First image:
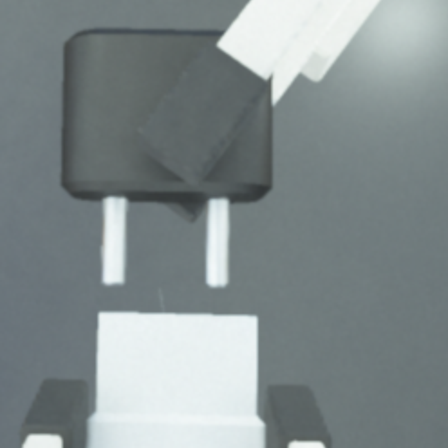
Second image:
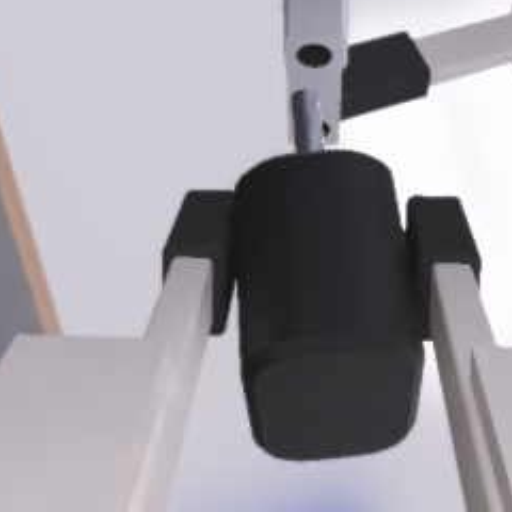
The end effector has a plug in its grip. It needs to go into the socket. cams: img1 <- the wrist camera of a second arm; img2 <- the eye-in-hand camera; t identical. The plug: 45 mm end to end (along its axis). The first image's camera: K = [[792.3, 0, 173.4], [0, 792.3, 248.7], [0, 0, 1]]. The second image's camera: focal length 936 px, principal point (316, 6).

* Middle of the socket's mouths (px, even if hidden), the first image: (178, 316)
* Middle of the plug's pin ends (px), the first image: (165, 285)
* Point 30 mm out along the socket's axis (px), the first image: (181, 157)
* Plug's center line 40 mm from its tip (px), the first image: (168, 71)
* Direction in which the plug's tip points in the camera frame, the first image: [-0.01, 1.00, -0.04]
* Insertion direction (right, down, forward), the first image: [-0.02, 0.99, -0.16]
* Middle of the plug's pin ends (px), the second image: (305, 131)
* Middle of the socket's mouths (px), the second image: (313, 94)
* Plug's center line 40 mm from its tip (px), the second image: (331, 375)
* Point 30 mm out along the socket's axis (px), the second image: (308, 258)
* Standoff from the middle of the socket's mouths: 5.8 mm
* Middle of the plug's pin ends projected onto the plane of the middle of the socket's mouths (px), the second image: (307, 103)
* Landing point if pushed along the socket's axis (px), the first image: (164, 316)

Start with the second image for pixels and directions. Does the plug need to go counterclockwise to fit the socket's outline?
No

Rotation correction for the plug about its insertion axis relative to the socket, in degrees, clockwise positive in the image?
+2

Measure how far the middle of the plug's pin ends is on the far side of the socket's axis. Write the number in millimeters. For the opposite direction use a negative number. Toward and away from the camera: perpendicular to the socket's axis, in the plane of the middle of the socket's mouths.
2.5

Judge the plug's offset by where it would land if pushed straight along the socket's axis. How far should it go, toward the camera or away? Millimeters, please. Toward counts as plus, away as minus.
+2.5 mm

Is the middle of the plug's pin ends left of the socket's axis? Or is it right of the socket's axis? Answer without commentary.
Left

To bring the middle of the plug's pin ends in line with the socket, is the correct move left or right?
Right

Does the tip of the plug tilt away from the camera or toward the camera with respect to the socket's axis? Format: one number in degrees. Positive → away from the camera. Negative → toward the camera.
0

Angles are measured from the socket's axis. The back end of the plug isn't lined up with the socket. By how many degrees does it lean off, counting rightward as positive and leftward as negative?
+7°

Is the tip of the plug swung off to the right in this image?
No.

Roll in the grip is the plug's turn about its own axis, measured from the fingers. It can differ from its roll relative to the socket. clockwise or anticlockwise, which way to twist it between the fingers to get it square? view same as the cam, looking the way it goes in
clockwise

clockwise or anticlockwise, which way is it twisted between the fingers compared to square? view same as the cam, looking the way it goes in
anticlockwise

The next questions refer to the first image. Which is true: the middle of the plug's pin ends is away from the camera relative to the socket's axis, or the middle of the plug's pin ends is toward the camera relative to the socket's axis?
Away
